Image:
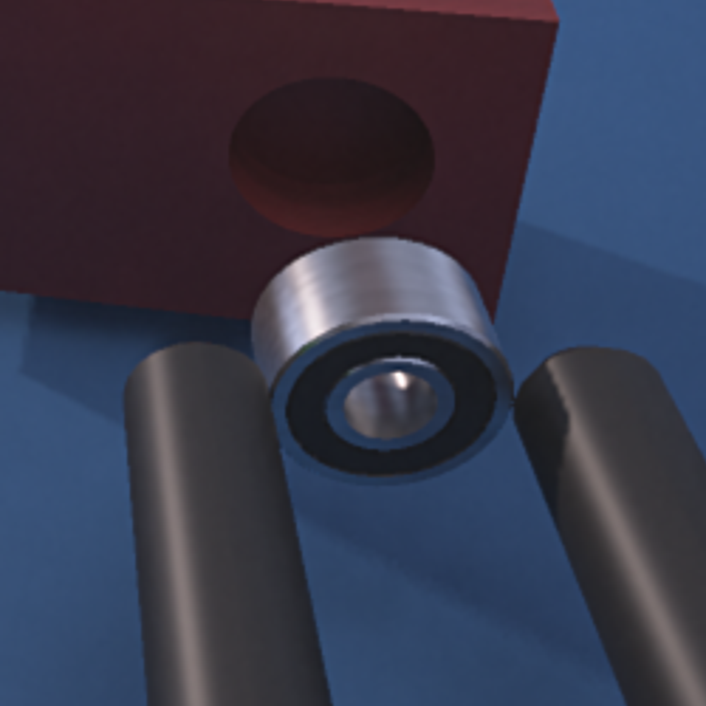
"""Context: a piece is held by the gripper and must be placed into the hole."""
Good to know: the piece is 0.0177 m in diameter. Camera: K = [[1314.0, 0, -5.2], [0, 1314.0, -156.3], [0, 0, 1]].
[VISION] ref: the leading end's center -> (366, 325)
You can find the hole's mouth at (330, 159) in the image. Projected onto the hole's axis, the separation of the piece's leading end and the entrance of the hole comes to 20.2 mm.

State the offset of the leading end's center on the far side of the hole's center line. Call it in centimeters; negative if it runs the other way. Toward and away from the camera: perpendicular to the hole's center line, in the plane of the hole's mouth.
0.0
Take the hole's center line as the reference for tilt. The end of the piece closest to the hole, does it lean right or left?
It leans left.
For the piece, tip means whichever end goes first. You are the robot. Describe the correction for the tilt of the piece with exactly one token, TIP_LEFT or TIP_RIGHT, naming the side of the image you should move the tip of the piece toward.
TIP_RIGHT
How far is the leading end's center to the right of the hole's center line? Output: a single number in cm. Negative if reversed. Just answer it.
+0.1
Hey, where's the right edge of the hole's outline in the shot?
(435, 154)
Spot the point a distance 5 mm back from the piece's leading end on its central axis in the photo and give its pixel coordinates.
(381, 377)
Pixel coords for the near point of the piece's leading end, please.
(357, 239)
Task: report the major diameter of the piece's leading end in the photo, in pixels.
232
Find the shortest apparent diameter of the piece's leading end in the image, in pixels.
164
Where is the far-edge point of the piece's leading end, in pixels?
(373, 404)
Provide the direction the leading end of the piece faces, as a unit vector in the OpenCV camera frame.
[0.02, -0.45, 0.89]
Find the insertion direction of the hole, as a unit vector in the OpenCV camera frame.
[0.16, -0.44, 0.88]
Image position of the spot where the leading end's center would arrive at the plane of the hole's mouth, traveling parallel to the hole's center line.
(346, 155)
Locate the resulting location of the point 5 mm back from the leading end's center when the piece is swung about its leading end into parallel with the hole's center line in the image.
(372, 376)
